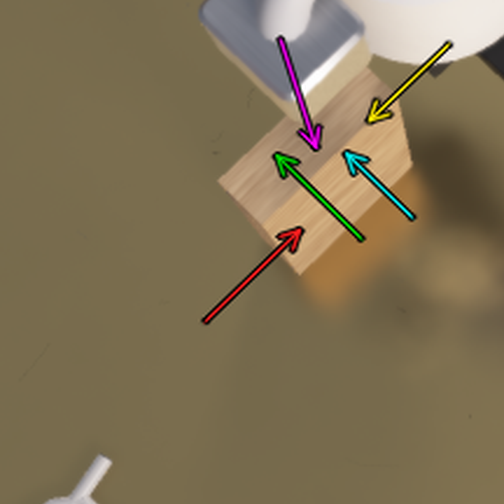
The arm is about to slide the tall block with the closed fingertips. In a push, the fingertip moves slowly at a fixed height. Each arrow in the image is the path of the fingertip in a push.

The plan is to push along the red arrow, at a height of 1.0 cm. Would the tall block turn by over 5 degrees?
No
